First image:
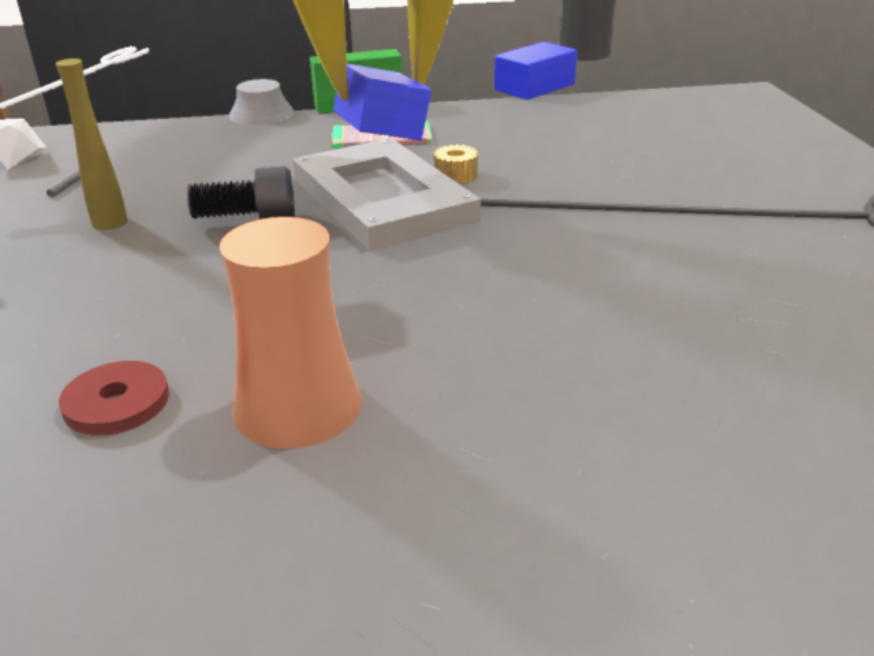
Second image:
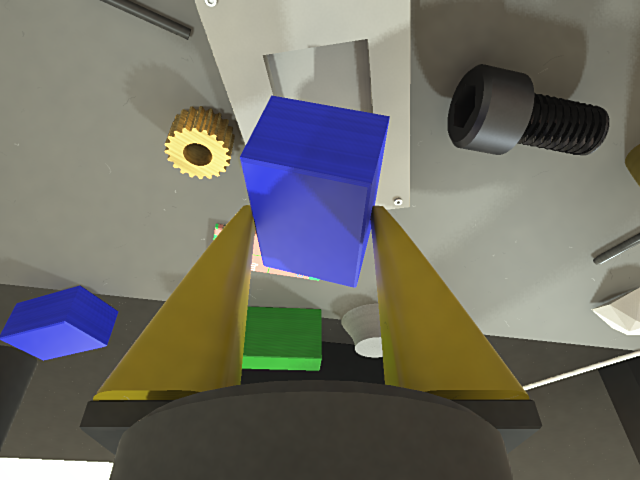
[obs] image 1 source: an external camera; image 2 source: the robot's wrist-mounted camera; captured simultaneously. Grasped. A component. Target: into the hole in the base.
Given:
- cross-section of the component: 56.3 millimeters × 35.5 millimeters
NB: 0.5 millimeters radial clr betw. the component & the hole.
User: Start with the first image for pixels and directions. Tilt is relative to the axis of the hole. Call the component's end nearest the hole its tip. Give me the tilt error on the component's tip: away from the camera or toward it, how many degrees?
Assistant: Toward the camera, 10°

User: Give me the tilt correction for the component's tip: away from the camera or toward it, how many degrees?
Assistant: Away from the camera, 10°

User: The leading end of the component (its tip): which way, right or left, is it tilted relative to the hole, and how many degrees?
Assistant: Left, 13°
